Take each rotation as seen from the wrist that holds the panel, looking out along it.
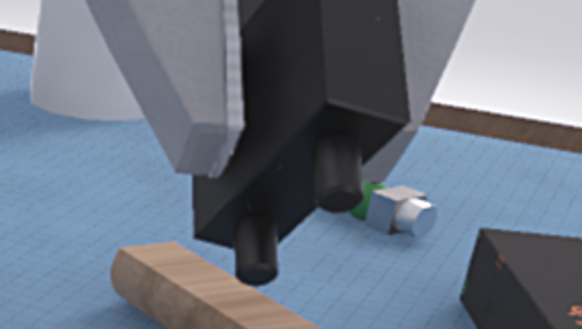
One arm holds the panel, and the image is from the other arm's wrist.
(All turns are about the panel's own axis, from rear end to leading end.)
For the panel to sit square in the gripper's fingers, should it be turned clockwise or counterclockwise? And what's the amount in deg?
clockwise, 17°
